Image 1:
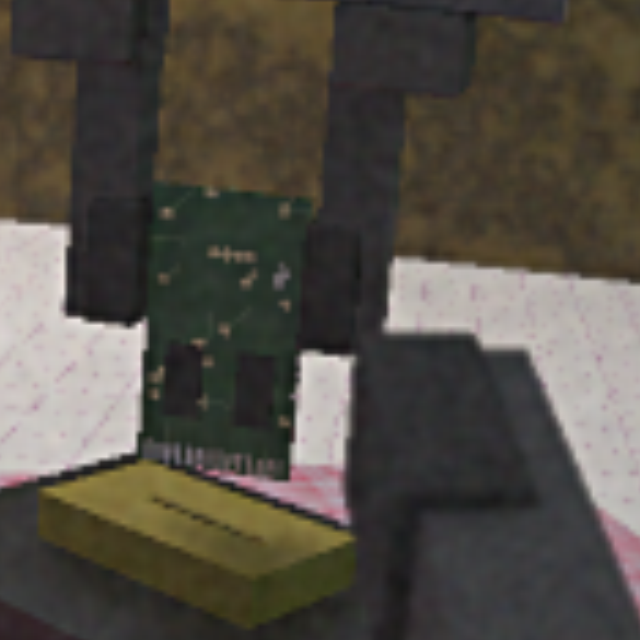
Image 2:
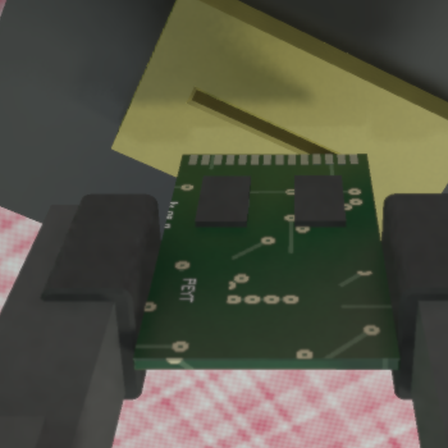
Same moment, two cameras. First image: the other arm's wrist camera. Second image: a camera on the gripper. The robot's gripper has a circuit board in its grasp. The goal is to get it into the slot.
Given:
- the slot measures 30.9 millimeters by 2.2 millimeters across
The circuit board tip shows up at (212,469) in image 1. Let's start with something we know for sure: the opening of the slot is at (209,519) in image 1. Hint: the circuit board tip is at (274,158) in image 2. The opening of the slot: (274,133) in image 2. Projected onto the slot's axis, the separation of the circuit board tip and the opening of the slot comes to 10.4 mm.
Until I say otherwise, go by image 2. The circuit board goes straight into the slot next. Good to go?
Not yet. Turn the circuit board 27° clockwise, as seen from its rear end. Then push it straight in.
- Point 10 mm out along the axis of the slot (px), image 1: (213,471)
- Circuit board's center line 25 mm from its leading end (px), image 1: (222,344)
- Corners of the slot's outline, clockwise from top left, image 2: (196,90), (355,163), (349,173), (191,101)
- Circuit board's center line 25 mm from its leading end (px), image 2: (271,235)
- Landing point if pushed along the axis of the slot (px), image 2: (275,132)
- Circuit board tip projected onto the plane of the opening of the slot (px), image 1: (208,519)
